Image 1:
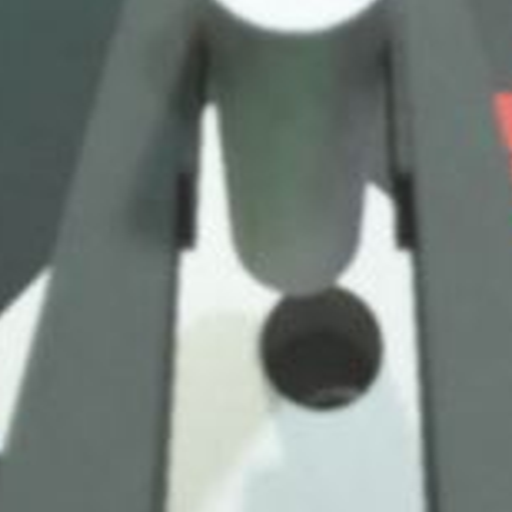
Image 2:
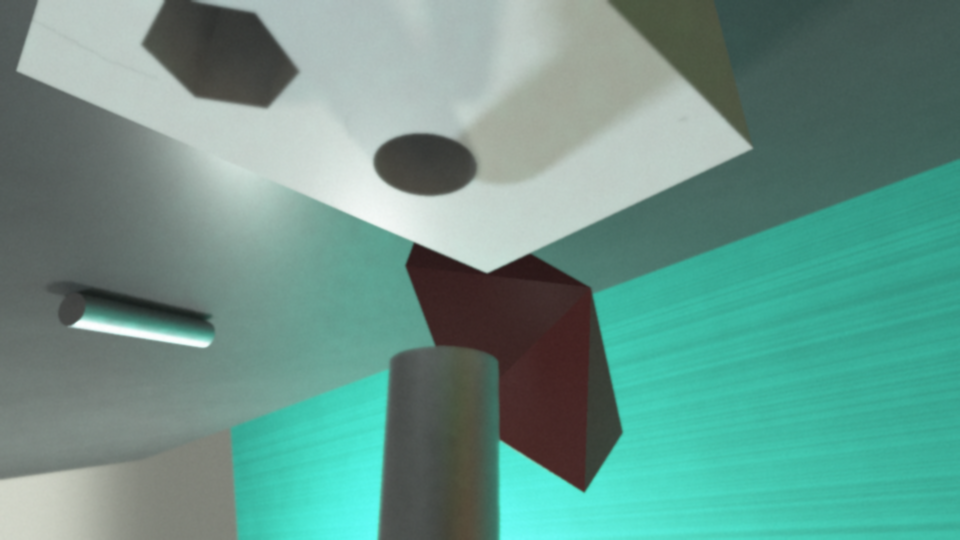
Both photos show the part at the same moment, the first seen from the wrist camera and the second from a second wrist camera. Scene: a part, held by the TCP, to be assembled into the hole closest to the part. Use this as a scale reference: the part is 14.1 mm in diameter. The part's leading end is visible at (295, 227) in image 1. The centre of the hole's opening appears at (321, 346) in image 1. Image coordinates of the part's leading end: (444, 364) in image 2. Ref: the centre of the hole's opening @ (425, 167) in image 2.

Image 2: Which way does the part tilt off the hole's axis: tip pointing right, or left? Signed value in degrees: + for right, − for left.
0
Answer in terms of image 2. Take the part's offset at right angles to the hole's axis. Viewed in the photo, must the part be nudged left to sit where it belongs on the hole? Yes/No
Yes
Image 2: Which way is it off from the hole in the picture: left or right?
Right
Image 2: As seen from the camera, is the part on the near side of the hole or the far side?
far
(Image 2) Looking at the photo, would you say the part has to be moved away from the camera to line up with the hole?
No
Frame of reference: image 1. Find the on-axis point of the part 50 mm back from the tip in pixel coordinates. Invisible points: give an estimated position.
(295, 72)
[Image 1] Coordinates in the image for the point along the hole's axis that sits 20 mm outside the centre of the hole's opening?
(324, 308)
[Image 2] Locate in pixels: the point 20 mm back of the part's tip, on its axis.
(439, 532)
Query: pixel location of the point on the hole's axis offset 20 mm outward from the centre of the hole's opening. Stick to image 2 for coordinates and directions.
(418, 297)
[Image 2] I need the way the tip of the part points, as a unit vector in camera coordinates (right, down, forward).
[0.00, -0.89, 0.45]
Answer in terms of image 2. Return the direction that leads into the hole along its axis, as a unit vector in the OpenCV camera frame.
[0.00, -0.89, 0.45]
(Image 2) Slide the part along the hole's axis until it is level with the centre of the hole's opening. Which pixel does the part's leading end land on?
(449, 194)
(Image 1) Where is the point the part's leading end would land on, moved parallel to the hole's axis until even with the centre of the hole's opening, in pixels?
(295, 285)
